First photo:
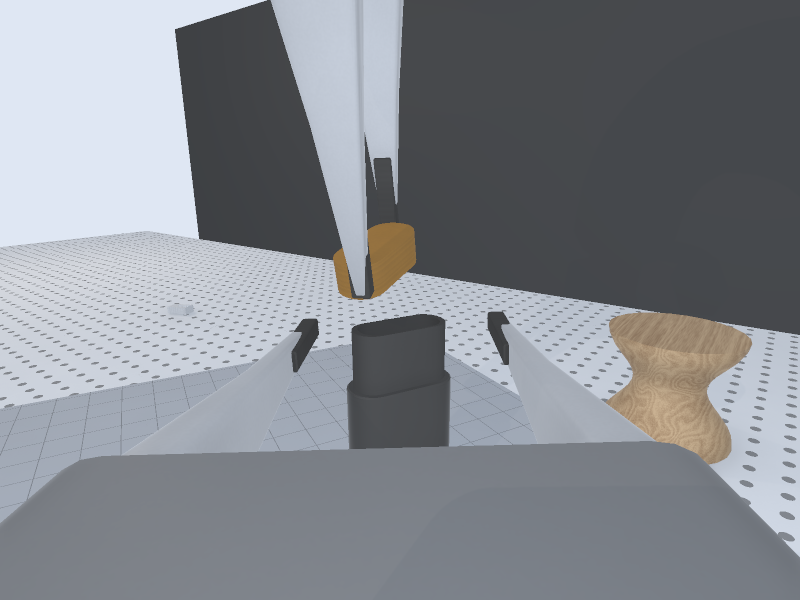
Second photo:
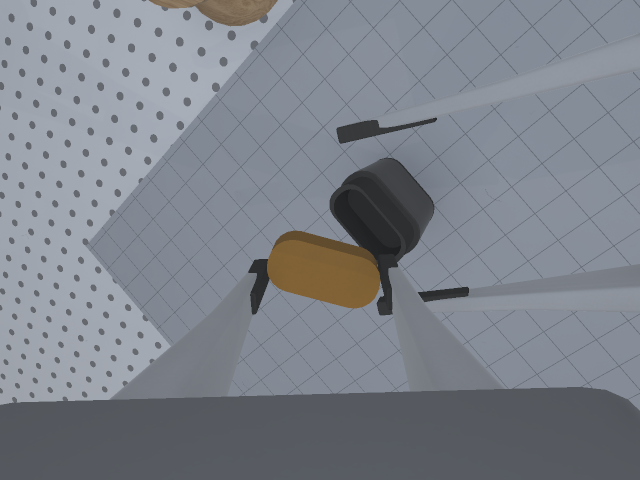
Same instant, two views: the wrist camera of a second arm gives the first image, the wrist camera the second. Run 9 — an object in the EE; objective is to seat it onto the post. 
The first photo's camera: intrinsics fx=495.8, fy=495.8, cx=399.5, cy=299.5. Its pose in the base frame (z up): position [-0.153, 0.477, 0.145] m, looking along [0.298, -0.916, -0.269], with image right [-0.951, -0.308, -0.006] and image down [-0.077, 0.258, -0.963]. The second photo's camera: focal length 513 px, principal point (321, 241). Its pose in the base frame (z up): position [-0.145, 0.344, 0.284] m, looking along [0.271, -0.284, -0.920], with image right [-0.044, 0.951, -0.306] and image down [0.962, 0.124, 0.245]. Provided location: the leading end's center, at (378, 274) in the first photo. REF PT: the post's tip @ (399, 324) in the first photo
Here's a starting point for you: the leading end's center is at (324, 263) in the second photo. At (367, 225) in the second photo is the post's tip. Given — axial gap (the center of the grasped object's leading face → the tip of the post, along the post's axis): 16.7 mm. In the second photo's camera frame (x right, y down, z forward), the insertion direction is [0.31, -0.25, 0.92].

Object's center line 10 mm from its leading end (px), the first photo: (376, 252)
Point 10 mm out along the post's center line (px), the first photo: (399, 300)
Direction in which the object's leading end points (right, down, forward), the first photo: [0.08, 0.85, 0.52]
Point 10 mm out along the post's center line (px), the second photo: (361, 231)
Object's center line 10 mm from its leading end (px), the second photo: (323, 271)
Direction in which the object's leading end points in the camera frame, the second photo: [0.03, -0.26, 0.97]
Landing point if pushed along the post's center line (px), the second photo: (336, 251)
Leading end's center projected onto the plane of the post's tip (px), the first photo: (379, 313)
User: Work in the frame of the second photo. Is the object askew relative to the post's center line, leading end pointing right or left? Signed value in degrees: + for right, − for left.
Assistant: -16
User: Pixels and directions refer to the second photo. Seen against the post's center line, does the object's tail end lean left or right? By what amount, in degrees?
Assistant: 16° right
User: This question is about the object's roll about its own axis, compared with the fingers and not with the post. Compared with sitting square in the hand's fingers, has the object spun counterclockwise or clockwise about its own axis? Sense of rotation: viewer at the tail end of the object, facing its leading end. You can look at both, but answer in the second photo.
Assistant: Clockwise
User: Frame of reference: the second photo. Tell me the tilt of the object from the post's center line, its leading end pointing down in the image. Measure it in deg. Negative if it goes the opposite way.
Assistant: 0
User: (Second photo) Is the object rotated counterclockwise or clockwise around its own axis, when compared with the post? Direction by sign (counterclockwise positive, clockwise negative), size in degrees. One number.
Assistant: 32
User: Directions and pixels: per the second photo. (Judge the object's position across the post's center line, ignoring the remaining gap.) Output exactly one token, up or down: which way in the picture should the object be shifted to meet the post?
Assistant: up
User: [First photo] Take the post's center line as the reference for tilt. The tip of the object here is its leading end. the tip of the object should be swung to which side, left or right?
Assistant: left
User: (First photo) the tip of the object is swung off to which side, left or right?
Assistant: right
